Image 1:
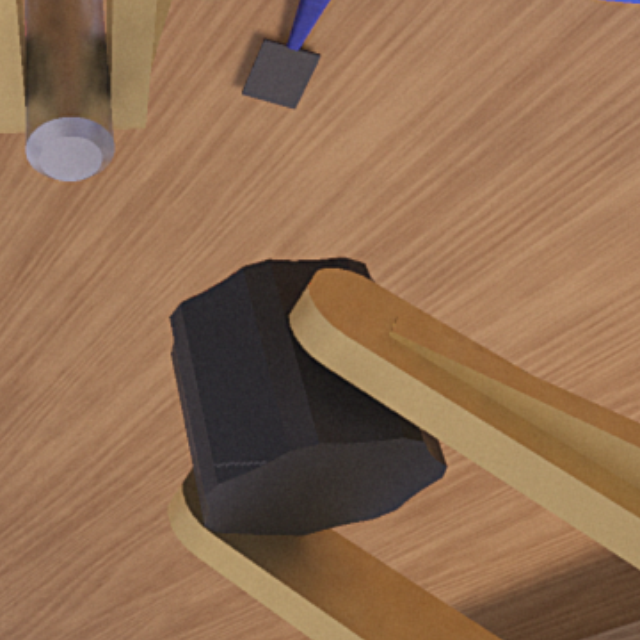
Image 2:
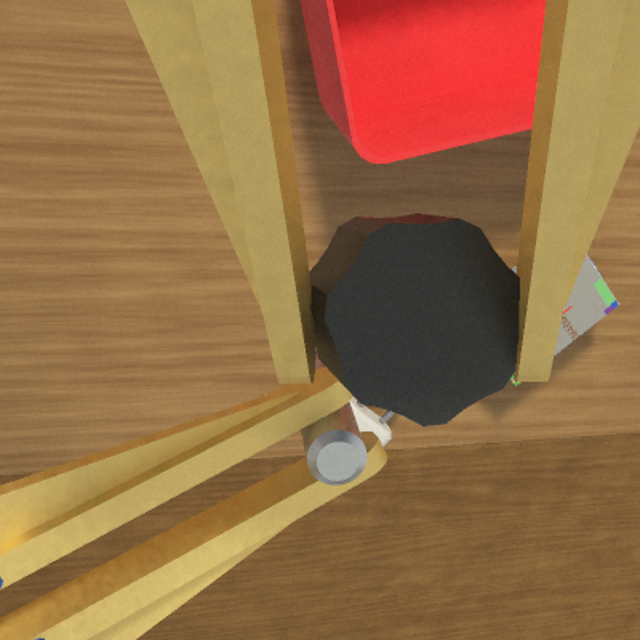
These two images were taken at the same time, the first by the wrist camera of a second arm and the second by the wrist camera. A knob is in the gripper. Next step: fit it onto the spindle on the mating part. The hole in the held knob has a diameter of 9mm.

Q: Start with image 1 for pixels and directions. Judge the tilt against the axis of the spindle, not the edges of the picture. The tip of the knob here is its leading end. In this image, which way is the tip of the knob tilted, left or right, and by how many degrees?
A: Left, 4 degrees
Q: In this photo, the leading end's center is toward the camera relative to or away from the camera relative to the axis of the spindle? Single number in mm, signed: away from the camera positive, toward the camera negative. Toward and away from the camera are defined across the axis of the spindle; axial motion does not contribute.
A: 18.2
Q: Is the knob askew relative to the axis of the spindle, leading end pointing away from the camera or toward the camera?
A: Toward
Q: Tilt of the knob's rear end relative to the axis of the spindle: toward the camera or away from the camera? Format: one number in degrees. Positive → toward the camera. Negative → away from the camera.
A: -7
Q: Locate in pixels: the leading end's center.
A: (275, 316)
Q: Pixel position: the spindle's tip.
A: (70, 159)
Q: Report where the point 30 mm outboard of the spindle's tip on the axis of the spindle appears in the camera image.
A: (82, 427)
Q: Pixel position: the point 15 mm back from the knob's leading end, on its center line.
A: (311, 451)
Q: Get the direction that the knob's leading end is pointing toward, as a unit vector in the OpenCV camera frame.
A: [-0.14, -0.80, 0.58]
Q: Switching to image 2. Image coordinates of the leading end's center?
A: (391, 303)
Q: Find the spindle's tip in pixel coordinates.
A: (338, 461)
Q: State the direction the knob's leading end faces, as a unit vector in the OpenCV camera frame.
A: [-0.29, -0.23, 0.93]
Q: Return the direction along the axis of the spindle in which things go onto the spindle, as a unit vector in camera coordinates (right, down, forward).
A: [-0.22, -0.36, 0.91]
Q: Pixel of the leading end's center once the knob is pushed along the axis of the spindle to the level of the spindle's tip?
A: (382, 288)
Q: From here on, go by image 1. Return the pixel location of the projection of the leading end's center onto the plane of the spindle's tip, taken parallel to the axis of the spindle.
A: (263, 256)
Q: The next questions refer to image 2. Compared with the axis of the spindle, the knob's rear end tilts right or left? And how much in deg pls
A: Right, 6 deg
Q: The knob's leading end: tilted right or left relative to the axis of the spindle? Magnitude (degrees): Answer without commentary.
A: Left, 6 deg
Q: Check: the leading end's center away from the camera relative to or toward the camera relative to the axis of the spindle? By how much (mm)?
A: Toward, 21.3 mm
